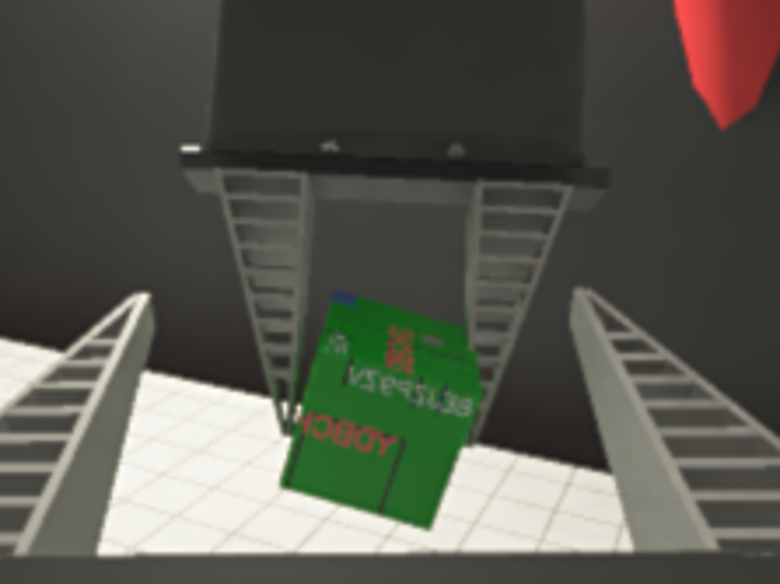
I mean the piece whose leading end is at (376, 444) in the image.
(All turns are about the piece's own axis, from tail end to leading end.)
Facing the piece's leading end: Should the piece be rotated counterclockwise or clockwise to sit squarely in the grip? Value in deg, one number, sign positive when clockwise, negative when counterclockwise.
-14
